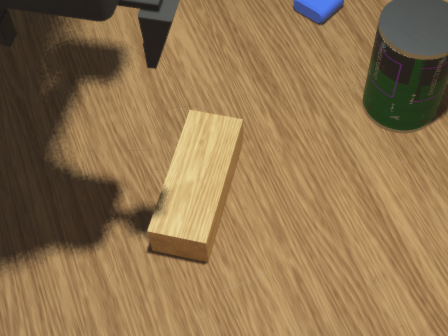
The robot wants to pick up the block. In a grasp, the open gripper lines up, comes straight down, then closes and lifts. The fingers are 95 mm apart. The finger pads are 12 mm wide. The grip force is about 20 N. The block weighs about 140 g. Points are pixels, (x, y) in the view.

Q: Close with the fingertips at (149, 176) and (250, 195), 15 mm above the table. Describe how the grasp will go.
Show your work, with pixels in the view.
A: Way in: clear.
The fingers overlap it by 21 mm from their tips.
Width at the pads: 50 mm
Once gripped, the pads press on it head-on.
Weight: about 140 g
Center of mass: (198, 183), 2 mm horizontally from the middle of where it's gripped
The pads can hold that.
Answer: It's held firmly, and lifts cleanly.
